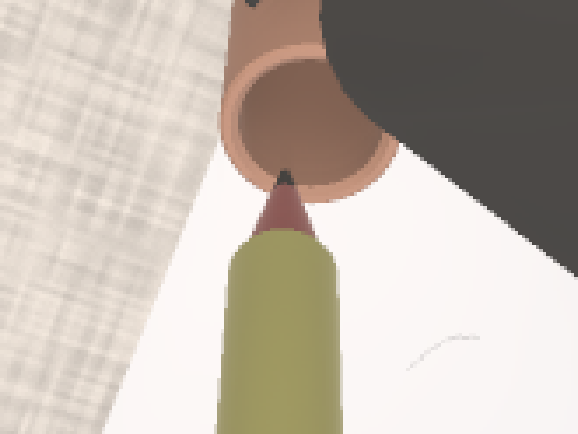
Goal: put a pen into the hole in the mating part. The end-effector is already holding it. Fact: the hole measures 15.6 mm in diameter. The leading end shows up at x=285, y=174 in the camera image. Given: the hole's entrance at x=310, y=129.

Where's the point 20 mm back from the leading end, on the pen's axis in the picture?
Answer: x=282, y=276
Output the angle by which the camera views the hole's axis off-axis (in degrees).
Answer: 33
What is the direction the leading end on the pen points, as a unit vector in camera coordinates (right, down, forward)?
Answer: [0.01, -0.65, 0.76]
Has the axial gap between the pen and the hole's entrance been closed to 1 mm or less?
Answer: no
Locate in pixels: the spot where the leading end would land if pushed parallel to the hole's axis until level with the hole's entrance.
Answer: x=288, y=127
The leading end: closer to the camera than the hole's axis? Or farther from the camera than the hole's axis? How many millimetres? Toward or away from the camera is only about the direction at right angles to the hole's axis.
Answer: 0 mm
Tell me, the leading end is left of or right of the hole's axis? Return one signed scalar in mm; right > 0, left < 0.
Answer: -2
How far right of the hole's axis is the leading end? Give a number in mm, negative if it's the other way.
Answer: -2
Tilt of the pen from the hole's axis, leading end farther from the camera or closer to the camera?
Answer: farther
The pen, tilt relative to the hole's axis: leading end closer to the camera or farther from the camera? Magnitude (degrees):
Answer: 7 degrees farther
